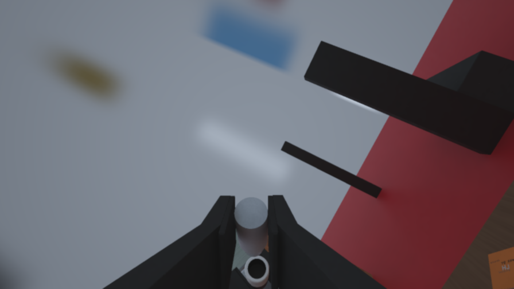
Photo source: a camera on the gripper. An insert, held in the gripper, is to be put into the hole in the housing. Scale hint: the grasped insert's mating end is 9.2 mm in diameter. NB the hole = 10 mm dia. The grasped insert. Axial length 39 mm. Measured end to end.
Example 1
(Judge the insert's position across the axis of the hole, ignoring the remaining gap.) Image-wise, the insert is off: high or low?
High
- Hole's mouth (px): x=256, y=268
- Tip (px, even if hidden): x=253, y=247
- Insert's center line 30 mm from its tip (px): x=251, y=222
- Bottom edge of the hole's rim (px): x=256, y=278
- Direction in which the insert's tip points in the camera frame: [0.01, 0.66, 0.75]
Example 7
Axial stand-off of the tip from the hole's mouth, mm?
Unclear when looking along the axis: probably 15 to 30 mm. A side view would settle it.
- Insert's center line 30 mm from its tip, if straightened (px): x=251, y=222
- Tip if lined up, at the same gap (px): x=256, y=257
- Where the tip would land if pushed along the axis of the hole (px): x=254, y=258
